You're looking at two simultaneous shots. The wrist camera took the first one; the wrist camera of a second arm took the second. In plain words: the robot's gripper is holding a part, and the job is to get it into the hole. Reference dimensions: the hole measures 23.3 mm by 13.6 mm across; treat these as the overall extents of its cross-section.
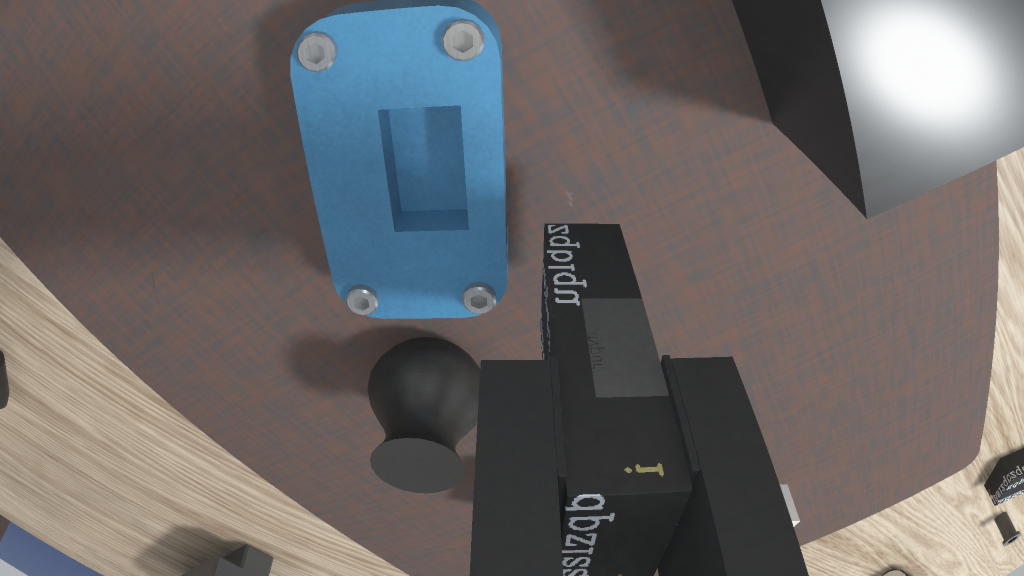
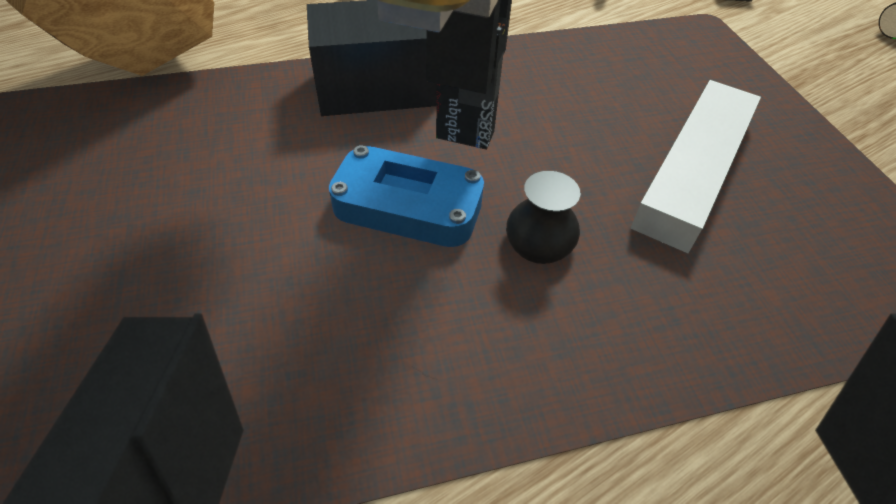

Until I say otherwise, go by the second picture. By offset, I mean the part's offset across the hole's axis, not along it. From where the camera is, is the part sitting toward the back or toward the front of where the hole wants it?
back
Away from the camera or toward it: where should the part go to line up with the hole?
Toward it
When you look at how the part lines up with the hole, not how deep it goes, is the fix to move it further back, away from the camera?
No
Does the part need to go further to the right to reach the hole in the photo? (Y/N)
N
